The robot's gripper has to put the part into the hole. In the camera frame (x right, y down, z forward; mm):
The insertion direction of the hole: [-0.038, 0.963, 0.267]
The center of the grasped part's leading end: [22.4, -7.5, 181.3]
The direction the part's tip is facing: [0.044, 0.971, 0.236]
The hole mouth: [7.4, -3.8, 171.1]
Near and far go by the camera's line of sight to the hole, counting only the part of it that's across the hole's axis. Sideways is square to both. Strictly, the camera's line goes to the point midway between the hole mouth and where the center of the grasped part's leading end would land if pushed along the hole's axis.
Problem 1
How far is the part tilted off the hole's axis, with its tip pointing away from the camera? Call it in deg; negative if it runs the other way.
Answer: -1.4
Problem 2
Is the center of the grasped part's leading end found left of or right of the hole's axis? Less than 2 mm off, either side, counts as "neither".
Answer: Right
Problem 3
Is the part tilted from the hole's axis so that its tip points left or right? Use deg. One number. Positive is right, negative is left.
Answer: 4.8
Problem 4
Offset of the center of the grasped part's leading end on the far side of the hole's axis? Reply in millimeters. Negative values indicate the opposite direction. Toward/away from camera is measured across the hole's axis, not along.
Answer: 12
